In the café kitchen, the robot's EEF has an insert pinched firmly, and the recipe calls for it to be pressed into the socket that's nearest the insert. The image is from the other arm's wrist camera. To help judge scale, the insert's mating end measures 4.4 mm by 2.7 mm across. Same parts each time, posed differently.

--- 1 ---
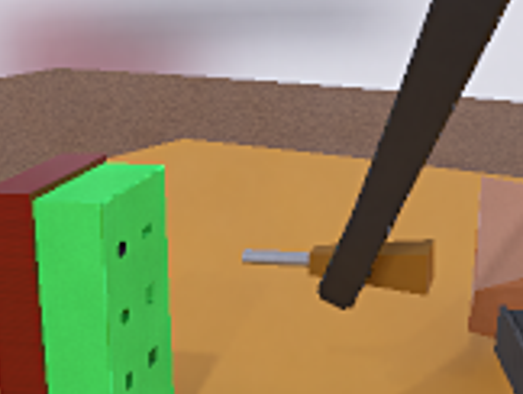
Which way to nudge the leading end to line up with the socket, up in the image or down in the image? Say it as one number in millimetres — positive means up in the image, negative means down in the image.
0.0
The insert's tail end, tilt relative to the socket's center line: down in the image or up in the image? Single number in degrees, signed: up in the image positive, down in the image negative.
0

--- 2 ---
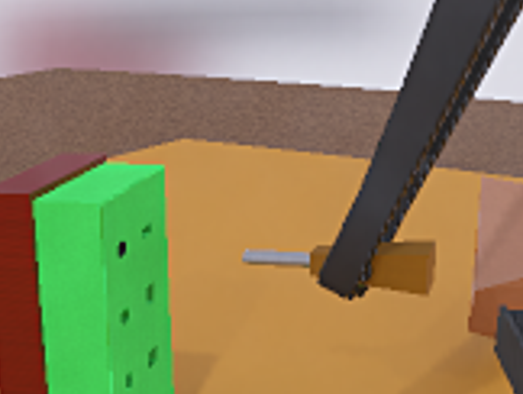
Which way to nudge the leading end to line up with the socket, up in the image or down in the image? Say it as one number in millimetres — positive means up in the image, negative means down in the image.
0.0
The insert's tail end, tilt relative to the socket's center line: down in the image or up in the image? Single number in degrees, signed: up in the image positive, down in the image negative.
0
